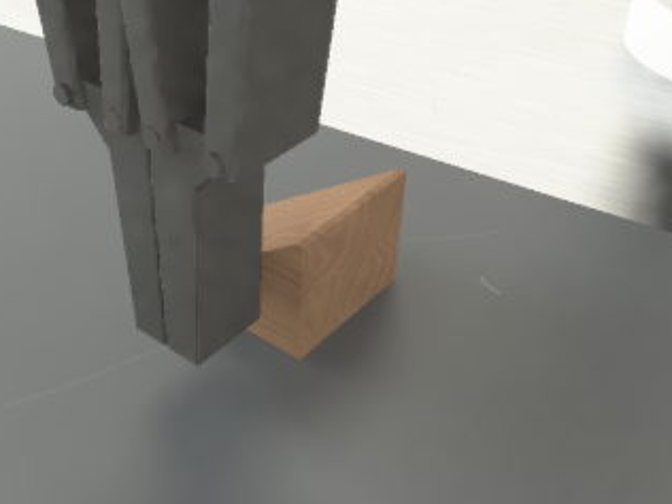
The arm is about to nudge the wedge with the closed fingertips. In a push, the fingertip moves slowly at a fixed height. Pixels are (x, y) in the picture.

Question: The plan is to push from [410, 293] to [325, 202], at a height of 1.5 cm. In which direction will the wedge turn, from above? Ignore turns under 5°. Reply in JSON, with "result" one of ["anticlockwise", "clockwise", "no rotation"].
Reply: {"result": "anticlockwise"}
